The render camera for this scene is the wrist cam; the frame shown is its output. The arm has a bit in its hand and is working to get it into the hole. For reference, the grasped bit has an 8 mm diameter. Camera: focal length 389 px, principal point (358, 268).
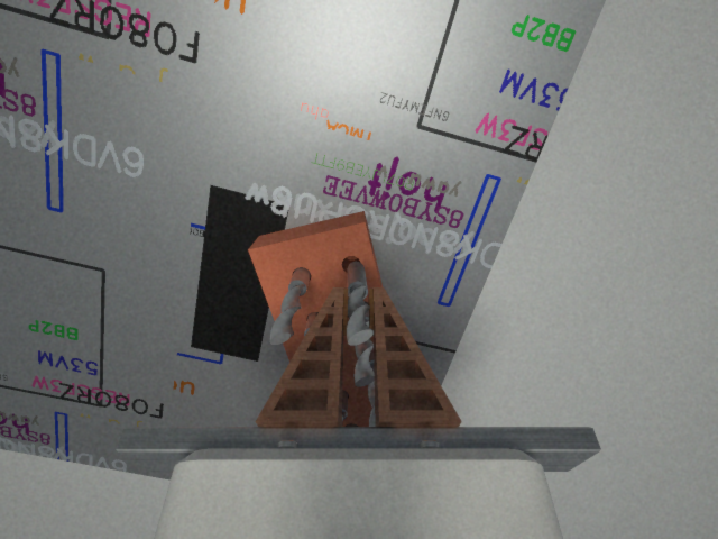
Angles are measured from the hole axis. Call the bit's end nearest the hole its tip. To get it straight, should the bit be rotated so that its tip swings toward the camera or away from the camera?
Toward the camera

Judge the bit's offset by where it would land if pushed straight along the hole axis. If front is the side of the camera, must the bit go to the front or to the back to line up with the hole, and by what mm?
To the front, 1 mm.

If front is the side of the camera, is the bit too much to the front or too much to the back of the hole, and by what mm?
Too much to the back, 1 mm.

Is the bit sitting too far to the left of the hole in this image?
No

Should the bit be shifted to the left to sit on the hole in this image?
Yes
